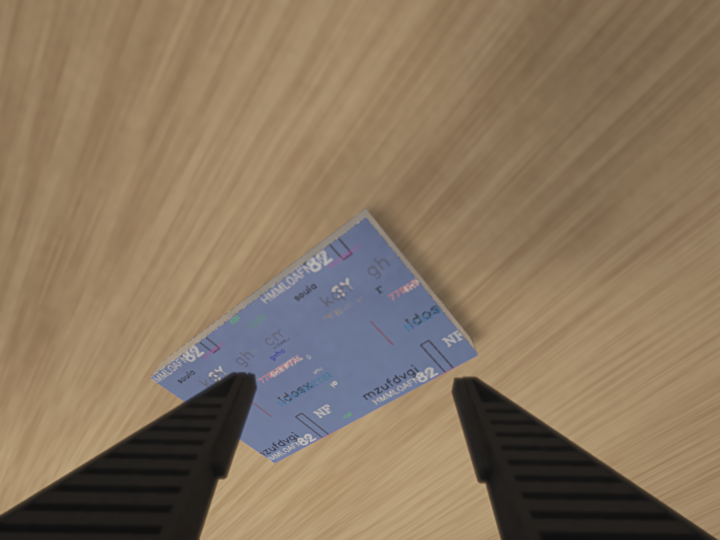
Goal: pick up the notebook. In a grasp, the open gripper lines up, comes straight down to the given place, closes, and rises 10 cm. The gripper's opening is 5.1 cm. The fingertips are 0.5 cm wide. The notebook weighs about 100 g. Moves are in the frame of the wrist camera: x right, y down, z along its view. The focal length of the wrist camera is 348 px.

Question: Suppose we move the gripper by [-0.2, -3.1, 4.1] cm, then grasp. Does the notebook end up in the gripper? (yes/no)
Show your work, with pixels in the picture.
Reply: Open fingertips: [283, 263] and [417, 266]
Their height above the table: 1.7 cm
Way in: clear.
Between the pads: nothing. They close 0.6 cm short of it.
Answer: no
